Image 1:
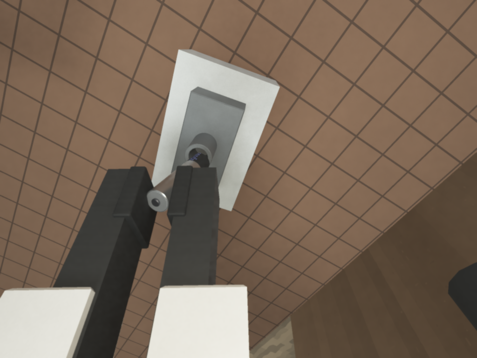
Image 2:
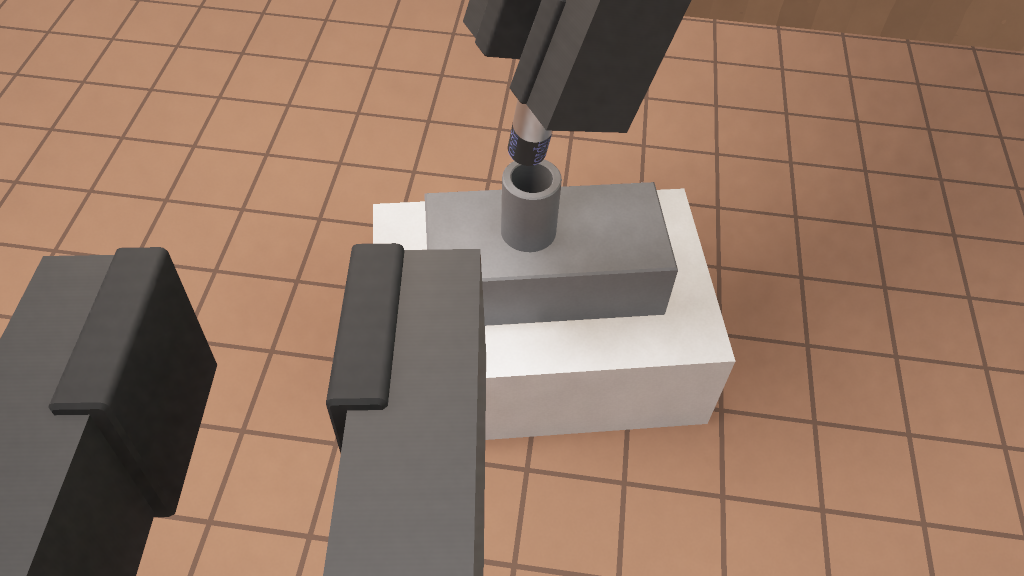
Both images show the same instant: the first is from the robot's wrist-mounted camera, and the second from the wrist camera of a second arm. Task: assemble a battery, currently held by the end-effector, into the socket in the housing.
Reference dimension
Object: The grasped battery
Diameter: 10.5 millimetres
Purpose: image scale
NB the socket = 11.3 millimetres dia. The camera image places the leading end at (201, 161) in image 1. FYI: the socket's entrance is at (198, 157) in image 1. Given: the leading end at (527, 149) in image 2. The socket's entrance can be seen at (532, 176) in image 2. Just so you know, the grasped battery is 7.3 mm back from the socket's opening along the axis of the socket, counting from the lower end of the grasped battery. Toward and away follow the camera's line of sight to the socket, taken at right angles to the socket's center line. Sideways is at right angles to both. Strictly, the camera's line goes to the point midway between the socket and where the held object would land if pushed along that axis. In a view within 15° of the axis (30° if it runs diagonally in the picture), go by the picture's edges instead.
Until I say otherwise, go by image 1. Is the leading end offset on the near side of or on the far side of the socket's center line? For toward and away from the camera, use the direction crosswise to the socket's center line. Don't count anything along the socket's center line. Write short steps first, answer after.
Image 1: leading end at (201, 161), socket at (198, 157)
Image 2: leading end at (527, 149), socket at (532, 176)
Let g be the gap along the axis, d the offset away from image 1's camera, and s the offset to the right in image 1
s ≈ 2.6 mm
In image 1 it looks 1.4 mm out along the axis: 0.42 g + 0.91 d - 0.02 s = 1.4
In image 2 it looks 7.0 mm out along the axis: 0.7 g - 0.01 d + 0.71 s = 7.0
Solving: g = 7.3 mm, d = -1.8 mm
Final answer: Near side
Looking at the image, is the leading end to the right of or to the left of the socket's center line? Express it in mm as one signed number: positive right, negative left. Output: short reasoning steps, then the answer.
Leading end at (201, 161), socket at (198, 157)
Gap along the axis ≈ 7.3 mm
Pushed straight in, it lands at (203, 156)
Its miss has a component of 4.6 px right
Scale that way ≈ 1.75 px/mm
Offset = 4.6 / 1.75 = 2.6 mm
Final answer: 2.6
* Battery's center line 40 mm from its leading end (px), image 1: (162, 196)
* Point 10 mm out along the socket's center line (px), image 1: (194, 164)
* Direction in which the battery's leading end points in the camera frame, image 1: [0.29, -0.43, 0.86]
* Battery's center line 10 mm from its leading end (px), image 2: (532, 128)
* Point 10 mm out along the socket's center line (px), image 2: (533, 149)
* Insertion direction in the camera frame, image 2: [-0.03, 0.60, 0.80]
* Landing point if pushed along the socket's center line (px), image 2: (525, 169)
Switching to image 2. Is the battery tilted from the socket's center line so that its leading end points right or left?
Left
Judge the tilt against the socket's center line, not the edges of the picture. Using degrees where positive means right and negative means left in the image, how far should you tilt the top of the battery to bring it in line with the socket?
-6°
